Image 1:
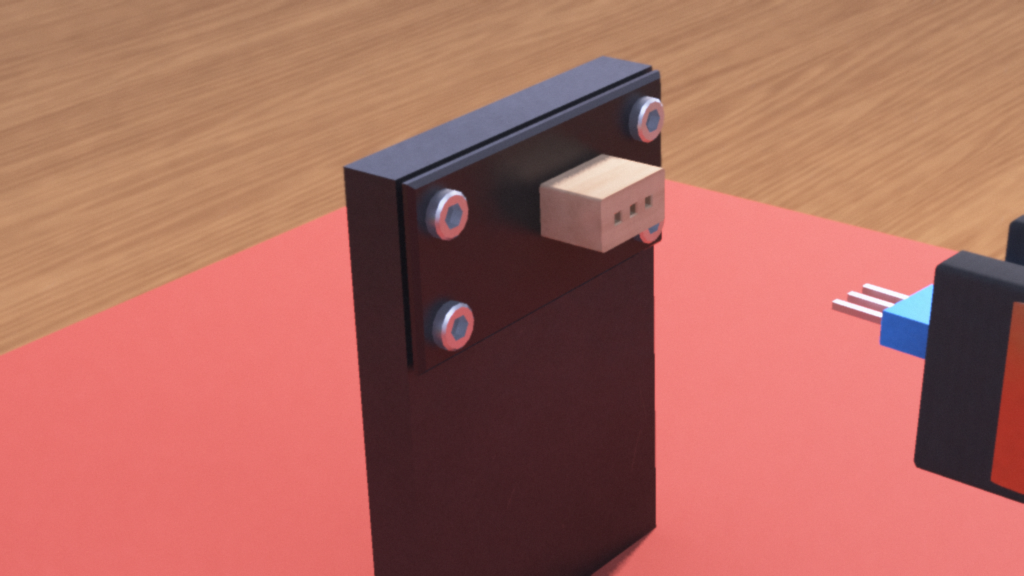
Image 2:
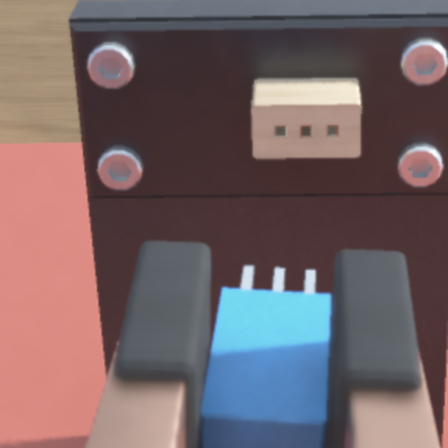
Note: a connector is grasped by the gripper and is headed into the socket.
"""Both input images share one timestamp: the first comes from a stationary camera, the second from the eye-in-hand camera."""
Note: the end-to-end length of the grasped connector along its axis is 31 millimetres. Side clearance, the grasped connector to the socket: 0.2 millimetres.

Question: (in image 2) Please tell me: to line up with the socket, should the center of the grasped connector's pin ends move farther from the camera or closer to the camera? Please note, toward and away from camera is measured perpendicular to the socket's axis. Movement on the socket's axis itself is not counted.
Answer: closer
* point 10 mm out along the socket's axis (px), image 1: (695, 225)
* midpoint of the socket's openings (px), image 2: (306, 131)
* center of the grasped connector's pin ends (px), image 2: (279, 272)
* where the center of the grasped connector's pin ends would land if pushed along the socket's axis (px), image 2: (284, 151)
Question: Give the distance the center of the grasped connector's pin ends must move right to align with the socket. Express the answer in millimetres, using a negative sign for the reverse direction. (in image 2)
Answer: 3
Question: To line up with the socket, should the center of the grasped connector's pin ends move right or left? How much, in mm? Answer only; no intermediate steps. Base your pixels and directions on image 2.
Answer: 3 mm right
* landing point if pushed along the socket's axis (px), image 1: (620, 236)
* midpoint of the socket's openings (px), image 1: (633, 209)
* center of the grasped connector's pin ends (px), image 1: (849, 296)
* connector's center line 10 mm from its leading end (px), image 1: (920, 318)
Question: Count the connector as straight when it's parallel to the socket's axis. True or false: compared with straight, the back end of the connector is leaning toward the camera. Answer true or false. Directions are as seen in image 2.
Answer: false
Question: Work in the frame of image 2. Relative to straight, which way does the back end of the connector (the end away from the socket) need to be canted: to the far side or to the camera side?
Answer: Camera side
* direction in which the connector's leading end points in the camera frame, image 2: [0.05, -0.53, 0.85]
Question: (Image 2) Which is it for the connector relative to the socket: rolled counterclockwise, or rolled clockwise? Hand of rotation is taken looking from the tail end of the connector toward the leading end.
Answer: clockwise
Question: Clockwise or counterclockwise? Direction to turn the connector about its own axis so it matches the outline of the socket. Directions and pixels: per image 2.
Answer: counterclockwise
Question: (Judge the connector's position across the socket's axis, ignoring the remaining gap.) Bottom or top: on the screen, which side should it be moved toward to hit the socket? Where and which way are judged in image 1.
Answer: top
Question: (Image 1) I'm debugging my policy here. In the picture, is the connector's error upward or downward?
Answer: Downward
